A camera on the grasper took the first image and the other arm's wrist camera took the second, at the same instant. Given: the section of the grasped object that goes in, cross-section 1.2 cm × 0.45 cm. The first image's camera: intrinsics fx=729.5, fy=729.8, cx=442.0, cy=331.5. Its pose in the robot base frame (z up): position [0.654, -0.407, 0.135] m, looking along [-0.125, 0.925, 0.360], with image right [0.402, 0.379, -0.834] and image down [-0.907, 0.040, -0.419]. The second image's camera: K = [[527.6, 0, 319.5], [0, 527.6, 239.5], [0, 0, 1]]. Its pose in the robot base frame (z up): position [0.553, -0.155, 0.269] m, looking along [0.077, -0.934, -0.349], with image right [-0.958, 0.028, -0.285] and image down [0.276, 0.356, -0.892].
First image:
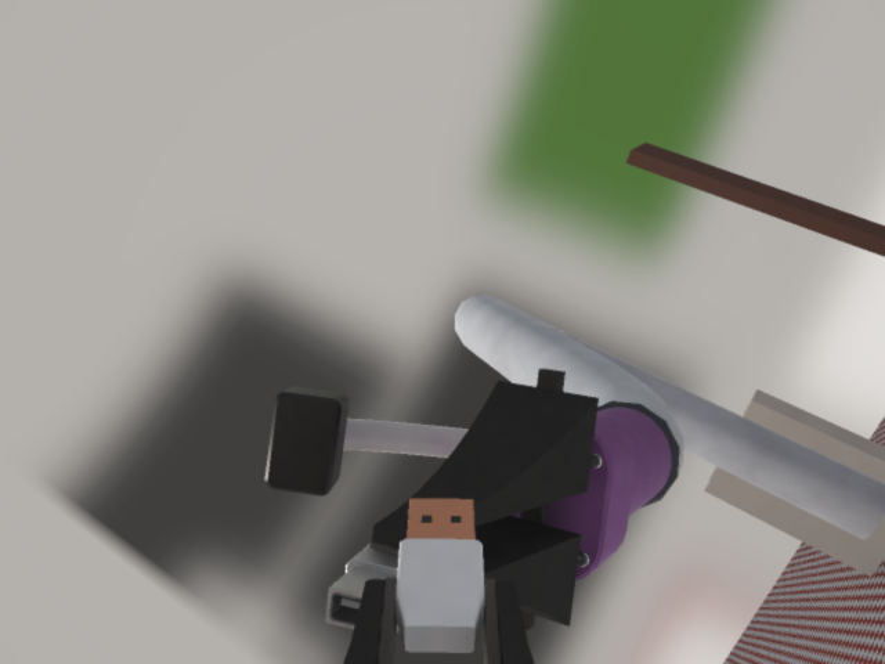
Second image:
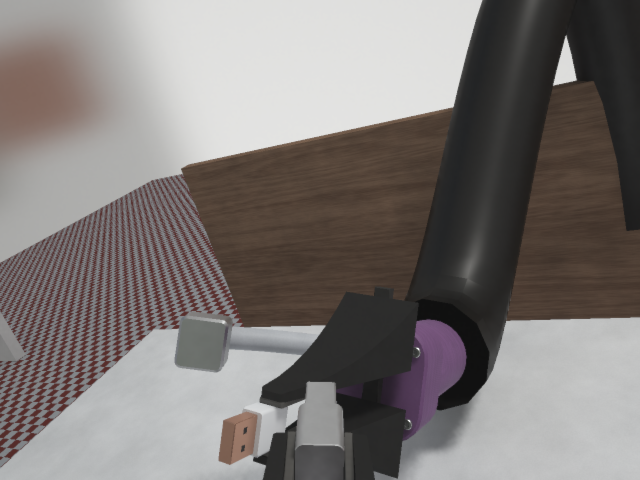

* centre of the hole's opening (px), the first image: (360, 612)
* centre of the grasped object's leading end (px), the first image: (441, 506)
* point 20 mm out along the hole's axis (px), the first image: (320, 656)
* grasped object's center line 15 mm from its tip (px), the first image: (440, 567)
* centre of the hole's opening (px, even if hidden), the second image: (320, 407)
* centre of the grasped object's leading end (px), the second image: (226, 442)
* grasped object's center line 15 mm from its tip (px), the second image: (255, 430)
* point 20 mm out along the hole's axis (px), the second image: (321, 372)
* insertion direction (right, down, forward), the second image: [-0.01, 0.23, -0.97]
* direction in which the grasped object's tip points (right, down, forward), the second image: [-0.44, -0.08, -0.89]
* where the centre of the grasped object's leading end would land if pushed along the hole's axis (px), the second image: (221, 457)
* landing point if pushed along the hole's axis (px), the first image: (450, 498)
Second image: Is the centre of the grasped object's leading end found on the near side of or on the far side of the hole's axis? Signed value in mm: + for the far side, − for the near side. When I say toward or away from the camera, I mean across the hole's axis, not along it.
20.0
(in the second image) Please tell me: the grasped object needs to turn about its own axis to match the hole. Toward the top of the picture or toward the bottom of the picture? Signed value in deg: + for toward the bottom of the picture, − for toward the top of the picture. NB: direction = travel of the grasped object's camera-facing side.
-2.4
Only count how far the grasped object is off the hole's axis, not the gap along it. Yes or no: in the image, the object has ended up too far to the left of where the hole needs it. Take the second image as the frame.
Yes
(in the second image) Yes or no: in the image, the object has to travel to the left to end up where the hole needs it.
No
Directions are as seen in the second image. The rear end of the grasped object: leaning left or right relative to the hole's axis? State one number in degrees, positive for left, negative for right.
-28.3
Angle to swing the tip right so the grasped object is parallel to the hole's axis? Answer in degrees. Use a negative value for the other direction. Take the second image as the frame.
28.3
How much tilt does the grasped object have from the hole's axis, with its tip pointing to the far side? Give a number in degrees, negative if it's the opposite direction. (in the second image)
-13.3
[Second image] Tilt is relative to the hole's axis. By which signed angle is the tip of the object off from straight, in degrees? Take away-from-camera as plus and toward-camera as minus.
-13.3°
